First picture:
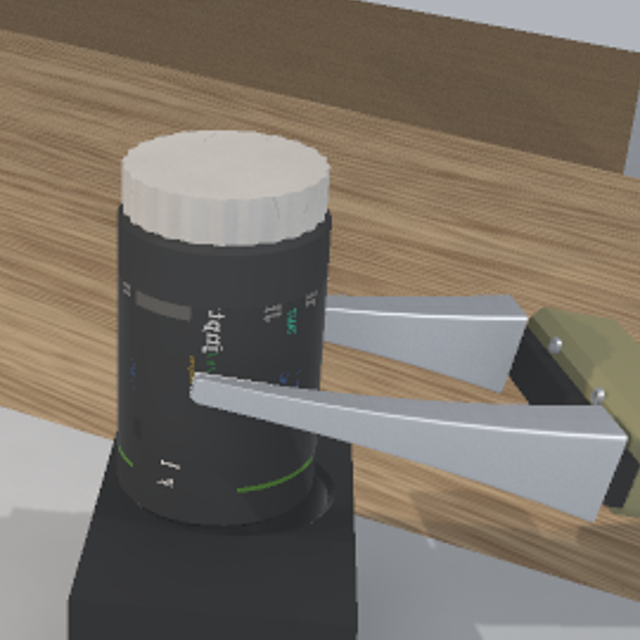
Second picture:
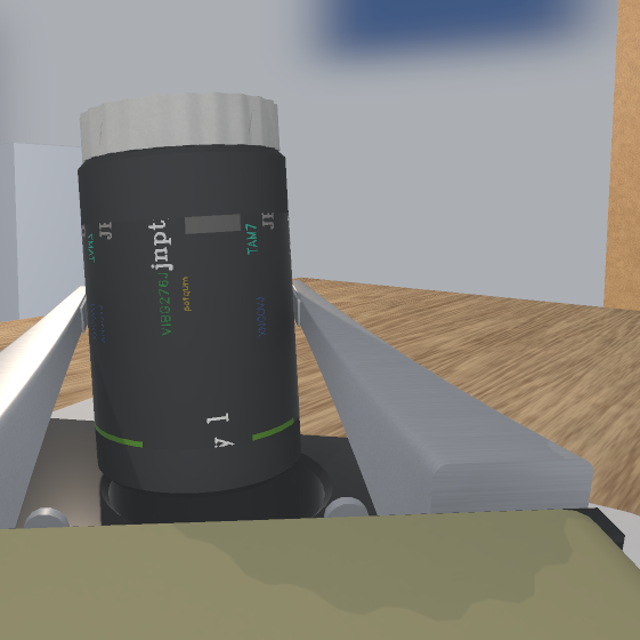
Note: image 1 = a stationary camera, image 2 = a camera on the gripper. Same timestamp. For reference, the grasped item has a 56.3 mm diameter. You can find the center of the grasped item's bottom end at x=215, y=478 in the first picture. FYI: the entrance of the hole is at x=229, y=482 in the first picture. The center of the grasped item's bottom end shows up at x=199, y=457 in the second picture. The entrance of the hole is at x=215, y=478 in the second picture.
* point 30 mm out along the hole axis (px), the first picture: x=236, y=389
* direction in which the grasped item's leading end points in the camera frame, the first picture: [-0.01, 0.87, 0.49]
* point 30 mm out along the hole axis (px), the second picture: x=215, y=369
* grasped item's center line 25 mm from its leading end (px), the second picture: x=194, y=368
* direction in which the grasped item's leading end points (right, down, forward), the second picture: [0.06, 1.00, 0.04]
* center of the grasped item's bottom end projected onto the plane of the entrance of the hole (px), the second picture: x=199, y=470
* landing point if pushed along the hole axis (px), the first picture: x=214, y=489
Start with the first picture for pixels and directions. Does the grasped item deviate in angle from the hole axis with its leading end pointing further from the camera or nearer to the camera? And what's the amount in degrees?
3° further
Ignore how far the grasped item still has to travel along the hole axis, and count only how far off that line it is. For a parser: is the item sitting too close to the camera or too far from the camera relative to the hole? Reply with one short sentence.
It is too close to the camera.
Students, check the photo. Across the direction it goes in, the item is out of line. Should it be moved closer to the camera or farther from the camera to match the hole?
Farther
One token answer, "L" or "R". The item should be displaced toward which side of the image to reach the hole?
R
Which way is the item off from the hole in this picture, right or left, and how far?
Left, 4.2 mm
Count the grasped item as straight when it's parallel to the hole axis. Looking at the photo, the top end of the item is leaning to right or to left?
left
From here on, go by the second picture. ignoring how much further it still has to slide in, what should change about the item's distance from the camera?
make it closer
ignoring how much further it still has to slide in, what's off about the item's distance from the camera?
it's too far
